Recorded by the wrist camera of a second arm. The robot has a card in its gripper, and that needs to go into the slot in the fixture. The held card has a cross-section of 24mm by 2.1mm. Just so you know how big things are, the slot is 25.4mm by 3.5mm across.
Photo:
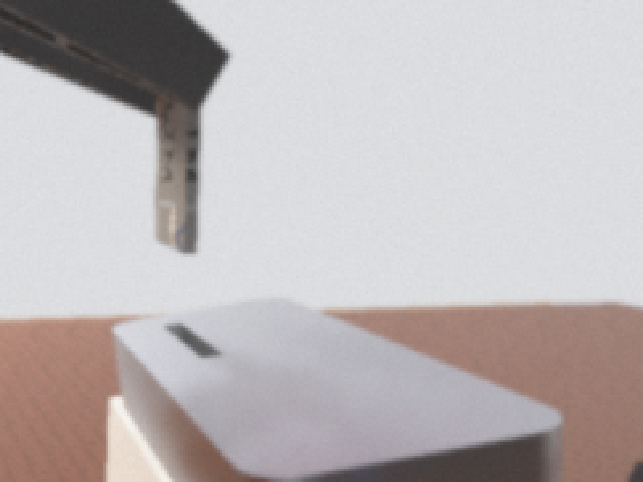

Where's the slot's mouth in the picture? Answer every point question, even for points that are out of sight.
(190, 339)
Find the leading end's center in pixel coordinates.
(174, 246)
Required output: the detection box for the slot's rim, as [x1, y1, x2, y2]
[162, 322, 223, 358]
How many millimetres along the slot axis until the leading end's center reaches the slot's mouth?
15.8 mm
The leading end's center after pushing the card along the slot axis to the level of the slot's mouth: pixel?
(184, 337)
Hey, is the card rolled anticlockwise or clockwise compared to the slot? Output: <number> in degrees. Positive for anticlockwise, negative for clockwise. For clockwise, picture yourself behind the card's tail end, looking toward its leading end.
-3
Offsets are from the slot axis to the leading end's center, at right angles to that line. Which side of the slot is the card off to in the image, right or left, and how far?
Left, 1.0 mm
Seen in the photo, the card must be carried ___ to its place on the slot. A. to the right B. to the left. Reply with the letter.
A
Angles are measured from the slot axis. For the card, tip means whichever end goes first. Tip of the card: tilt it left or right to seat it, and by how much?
Right by 7°
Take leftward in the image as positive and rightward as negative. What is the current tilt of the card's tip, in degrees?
7°
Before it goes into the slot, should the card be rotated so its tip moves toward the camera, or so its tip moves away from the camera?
It should be rotated so its tip moves away from the camera.
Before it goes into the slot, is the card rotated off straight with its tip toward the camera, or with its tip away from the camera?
It's rotated with its tip toward the camera.
